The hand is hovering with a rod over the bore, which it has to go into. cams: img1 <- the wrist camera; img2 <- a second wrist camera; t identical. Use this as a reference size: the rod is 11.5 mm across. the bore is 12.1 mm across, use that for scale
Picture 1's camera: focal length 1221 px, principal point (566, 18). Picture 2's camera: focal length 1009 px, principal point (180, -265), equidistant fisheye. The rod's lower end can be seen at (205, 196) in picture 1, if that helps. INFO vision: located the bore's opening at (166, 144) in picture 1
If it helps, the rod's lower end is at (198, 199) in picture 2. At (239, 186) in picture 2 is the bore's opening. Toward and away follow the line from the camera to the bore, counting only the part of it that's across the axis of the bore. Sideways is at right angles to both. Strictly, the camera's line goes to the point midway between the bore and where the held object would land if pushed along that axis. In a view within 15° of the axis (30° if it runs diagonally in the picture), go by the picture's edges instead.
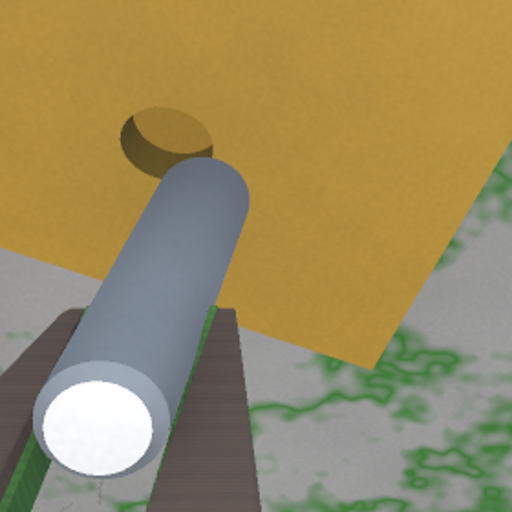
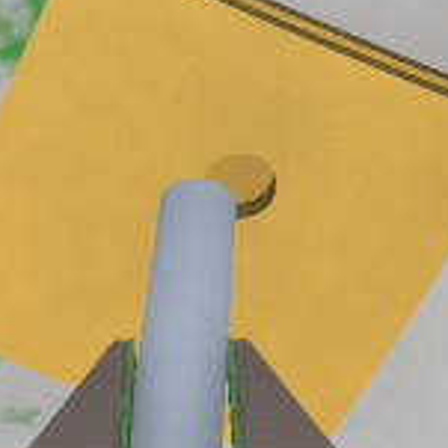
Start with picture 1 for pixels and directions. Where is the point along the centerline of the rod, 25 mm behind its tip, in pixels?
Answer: (164, 283)

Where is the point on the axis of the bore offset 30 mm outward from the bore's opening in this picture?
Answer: (98, 307)

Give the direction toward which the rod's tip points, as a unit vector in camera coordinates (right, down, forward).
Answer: [-0.11, -0.24, 0.96]

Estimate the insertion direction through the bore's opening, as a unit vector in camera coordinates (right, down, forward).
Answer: [-0.02, -0.52, 0.86]

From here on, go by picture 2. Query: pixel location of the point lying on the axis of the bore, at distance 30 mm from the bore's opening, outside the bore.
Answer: (251, 279)

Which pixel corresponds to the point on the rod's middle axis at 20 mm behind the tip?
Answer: (189, 295)

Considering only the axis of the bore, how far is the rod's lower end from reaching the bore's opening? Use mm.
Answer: 8.3 mm

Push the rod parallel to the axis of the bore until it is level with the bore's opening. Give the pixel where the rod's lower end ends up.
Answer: (197, 177)

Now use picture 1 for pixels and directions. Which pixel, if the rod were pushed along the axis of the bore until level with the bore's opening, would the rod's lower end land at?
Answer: (219, 156)

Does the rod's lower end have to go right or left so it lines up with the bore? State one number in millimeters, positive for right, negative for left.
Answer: -6.9

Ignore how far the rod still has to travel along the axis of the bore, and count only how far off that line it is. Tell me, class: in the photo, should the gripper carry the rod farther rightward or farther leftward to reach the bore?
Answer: It should carry it farther leftward.

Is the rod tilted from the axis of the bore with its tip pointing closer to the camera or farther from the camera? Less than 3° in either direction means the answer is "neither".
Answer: farther

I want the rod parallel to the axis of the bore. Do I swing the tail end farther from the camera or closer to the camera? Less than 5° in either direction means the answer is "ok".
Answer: farther
